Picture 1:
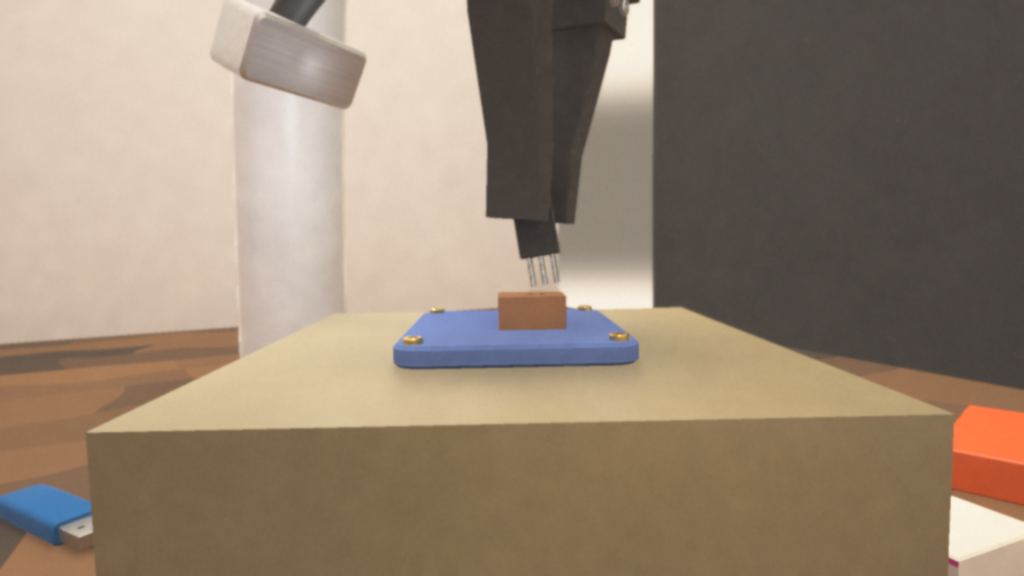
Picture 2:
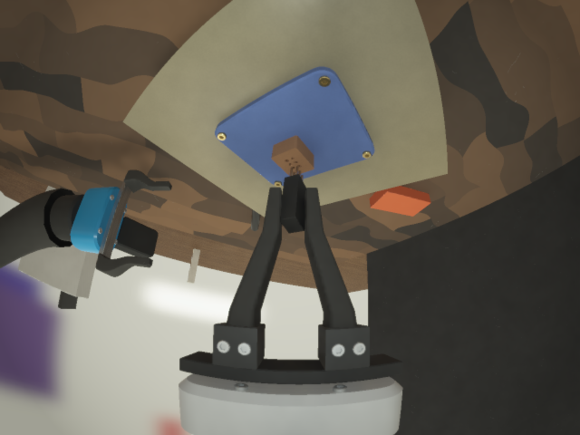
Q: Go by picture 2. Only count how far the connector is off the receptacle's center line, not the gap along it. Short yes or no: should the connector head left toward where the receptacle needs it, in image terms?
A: Yes
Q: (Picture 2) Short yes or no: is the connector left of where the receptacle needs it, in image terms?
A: No
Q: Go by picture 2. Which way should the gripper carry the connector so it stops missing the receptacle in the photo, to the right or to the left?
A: It should carry it to the left.
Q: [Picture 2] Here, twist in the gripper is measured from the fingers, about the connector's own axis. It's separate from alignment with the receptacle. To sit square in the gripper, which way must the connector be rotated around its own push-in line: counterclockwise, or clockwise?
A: It must be rotated clockwise, by 23 degrees.
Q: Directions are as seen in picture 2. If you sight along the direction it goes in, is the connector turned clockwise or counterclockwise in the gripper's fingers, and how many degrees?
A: Counterclockwise, 23 degrees
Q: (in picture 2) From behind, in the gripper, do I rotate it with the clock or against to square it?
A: with
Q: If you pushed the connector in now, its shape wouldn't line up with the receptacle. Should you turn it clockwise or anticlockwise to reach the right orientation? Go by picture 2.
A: Turn it anticlockwise.
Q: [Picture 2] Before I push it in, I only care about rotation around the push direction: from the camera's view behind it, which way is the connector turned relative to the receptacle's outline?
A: Clockwise
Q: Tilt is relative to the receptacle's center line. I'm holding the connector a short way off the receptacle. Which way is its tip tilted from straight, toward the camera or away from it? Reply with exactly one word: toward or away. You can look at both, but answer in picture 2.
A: away
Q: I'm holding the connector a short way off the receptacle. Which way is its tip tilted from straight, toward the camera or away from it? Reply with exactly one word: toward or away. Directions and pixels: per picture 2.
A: away
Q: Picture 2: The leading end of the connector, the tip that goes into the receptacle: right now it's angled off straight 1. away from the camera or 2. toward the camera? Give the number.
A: 1
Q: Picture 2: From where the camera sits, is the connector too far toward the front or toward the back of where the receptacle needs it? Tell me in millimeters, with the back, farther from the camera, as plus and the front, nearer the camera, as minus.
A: +3.6 mm
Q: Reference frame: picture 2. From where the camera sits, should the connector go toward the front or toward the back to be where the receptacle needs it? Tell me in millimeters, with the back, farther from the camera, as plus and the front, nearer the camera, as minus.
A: -3.6 mm
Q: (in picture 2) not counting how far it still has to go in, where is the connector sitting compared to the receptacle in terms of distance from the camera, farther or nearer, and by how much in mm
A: farther, 3.6 mm
